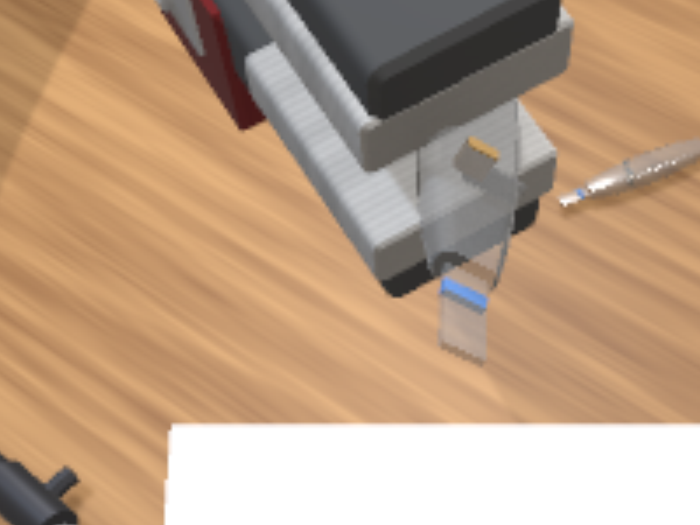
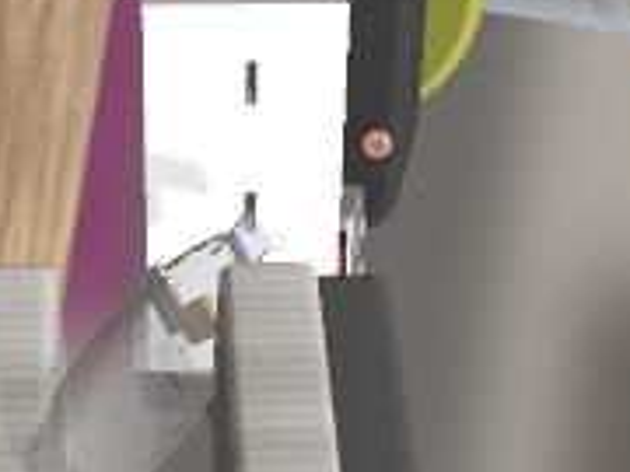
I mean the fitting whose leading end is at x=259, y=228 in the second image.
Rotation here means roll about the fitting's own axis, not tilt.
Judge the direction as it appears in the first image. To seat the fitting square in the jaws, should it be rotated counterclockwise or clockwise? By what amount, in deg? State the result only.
counterclockwise, 30 degrees
